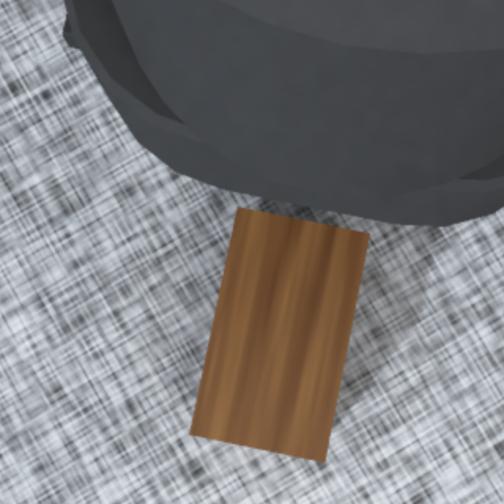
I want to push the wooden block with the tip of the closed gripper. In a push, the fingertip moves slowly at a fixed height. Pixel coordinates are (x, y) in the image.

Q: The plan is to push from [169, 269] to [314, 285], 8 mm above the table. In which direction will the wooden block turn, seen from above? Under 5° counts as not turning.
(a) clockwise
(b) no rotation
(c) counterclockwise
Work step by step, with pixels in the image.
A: In the image, it goes mostly right.
The center of mass is at [280, 336].
The push's line passes above the center of mass.
Pushing right, above the center of mass, turns it clockwise.
Answer: a
